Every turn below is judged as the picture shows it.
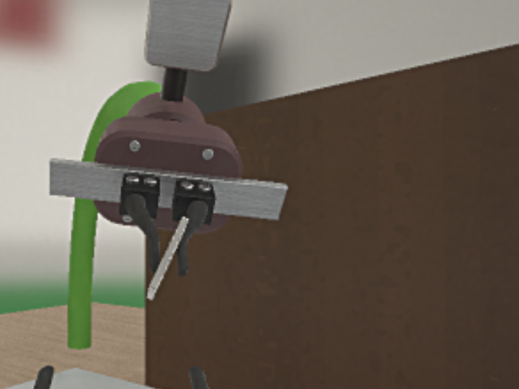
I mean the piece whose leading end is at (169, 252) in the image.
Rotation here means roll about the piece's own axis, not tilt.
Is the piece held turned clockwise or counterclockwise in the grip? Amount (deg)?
clockwise, 20°

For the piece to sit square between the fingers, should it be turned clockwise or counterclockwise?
counterclockwise
